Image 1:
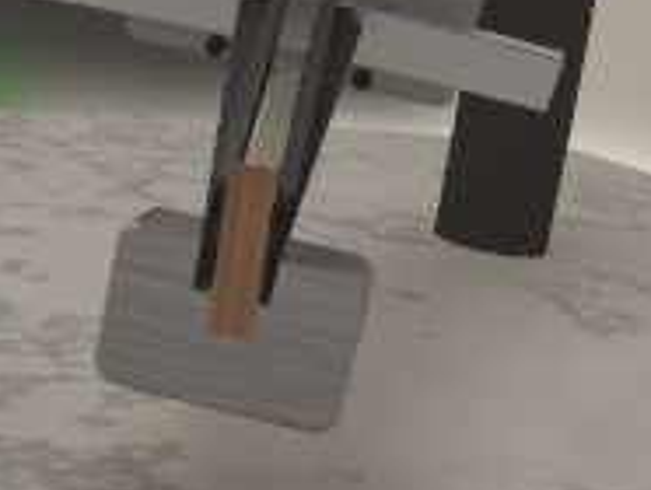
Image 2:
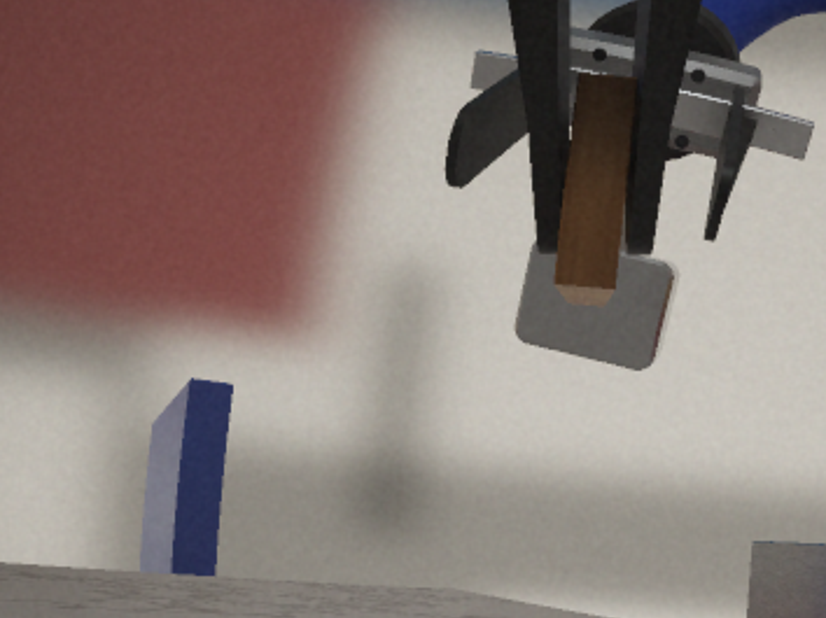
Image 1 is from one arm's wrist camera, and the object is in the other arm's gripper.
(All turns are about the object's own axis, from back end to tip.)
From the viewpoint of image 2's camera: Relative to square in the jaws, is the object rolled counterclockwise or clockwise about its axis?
Clockwise
